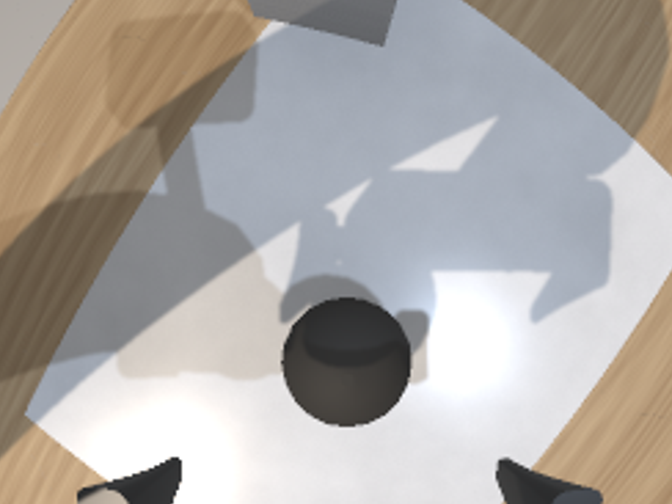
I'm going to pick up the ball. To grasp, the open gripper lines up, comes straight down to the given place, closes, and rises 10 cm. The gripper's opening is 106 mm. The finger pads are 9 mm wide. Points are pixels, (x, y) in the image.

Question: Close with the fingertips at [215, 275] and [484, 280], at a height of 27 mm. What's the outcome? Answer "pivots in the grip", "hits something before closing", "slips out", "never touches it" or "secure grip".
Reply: never touches it
